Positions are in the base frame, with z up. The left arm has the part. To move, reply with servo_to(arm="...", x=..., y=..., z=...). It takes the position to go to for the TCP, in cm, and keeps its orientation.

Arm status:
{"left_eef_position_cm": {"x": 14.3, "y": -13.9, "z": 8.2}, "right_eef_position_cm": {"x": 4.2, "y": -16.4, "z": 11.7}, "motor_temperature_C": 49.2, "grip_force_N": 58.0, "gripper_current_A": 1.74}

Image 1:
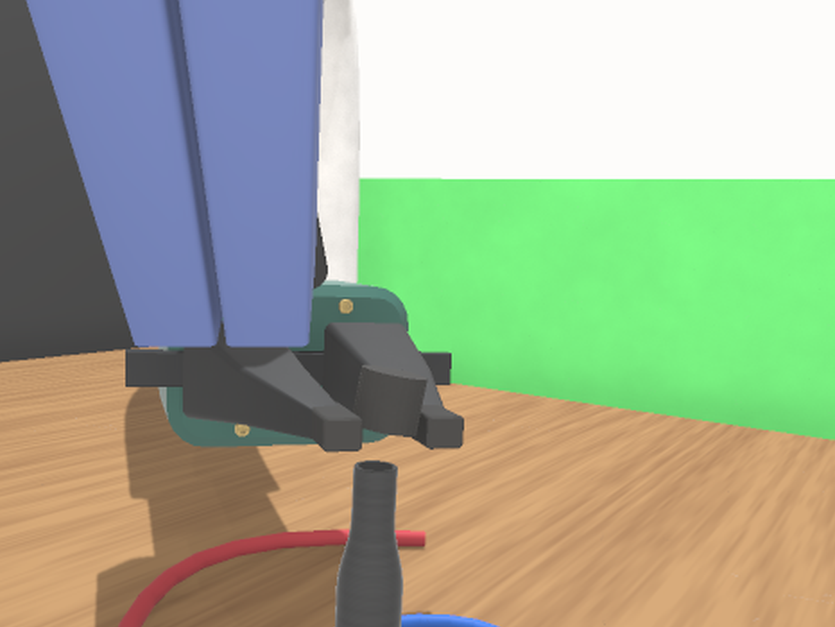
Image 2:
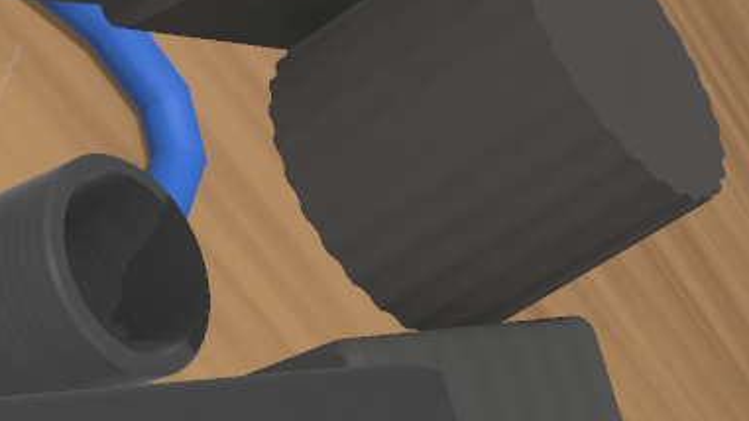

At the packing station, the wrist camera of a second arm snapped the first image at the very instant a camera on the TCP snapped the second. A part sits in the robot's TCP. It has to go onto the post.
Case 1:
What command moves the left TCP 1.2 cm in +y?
servo_to(arm="left", x=14.3, y=-12.7, z=8.2)
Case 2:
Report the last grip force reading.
58.0 N
